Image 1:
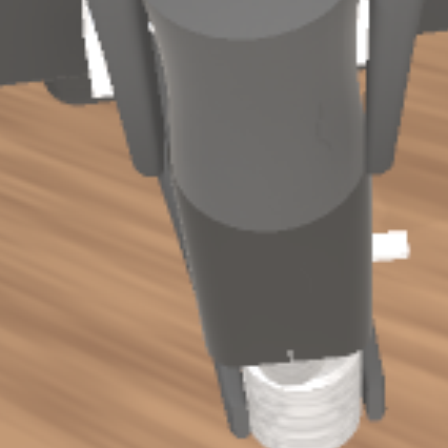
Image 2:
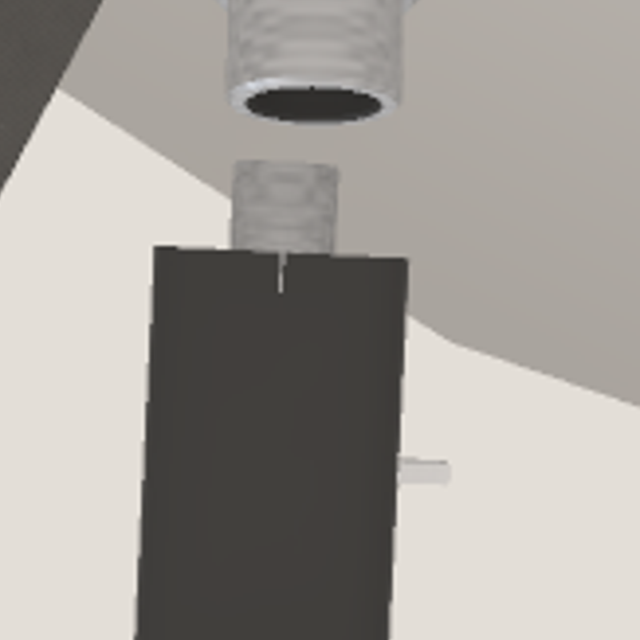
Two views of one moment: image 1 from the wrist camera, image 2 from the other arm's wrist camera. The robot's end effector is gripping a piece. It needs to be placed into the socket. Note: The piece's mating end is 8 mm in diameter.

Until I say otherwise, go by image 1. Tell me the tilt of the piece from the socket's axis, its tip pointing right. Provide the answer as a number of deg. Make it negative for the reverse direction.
1
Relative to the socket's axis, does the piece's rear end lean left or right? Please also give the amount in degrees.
Left, 1 degree
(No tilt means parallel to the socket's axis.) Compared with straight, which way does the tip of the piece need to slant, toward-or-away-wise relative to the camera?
Toward the camera
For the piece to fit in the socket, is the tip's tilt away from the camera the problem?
Yes
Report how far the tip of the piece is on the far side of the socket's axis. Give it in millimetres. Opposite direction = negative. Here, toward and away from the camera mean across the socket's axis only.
-10.7
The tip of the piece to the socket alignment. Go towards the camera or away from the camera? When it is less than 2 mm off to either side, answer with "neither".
Away
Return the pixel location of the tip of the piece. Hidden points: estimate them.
(290, 358)
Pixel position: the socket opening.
(298, 298)
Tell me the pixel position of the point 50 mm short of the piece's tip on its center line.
(264, 106)
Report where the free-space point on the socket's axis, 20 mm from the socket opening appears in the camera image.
(293, 183)
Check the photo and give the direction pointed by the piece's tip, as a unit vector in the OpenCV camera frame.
[0.08, 0.43, 0.90]
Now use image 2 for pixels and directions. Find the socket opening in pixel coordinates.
(313, 105)
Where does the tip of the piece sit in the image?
(286, 163)
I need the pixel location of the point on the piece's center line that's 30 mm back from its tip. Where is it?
(266, 555)
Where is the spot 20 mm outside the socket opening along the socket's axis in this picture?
(309, 384)
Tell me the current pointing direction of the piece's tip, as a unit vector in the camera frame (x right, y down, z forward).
[0.05, -1.00, -0.02]
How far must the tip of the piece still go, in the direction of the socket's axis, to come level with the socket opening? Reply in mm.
1.7 mm
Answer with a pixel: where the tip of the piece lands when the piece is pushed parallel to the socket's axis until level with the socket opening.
(287, 141)
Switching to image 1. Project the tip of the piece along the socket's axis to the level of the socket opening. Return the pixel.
(291, 367)
